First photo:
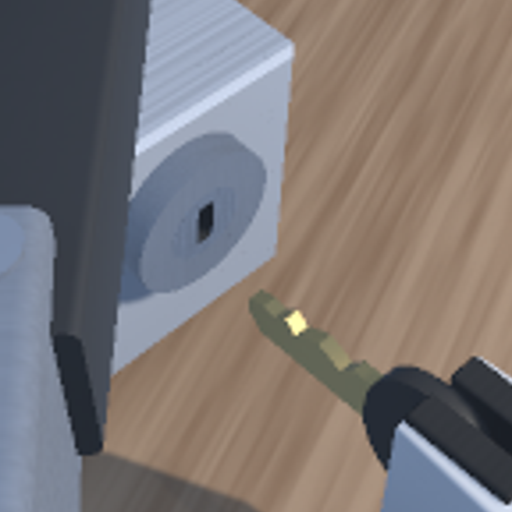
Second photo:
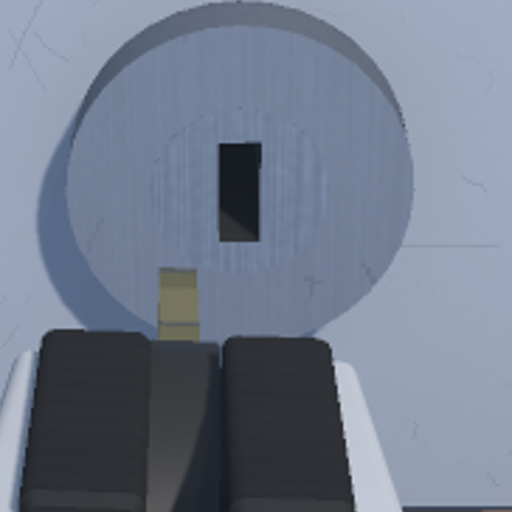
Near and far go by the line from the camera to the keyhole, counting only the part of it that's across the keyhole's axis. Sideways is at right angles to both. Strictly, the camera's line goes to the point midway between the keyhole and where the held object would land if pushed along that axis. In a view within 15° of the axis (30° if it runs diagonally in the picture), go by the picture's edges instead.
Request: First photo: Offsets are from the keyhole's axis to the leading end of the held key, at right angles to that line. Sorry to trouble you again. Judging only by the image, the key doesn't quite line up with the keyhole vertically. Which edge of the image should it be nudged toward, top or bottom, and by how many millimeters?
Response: Top, 3.8 mm
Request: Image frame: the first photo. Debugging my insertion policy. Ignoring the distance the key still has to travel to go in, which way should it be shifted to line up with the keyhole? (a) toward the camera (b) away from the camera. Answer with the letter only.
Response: b
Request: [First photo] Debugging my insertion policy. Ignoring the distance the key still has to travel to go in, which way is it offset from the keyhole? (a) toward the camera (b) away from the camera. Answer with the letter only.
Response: a
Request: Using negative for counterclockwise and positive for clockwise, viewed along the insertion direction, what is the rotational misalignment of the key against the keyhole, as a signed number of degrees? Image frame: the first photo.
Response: +3°
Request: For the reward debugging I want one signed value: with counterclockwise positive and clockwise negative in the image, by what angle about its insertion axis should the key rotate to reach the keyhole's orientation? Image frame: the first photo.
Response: 3°
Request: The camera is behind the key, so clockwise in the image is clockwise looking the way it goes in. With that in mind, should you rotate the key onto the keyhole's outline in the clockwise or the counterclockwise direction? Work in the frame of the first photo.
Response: Rotate it in the counterclockwise direction.
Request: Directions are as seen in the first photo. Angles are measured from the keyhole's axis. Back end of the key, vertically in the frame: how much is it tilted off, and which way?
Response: 2°, up
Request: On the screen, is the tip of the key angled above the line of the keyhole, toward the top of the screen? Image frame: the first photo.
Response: No
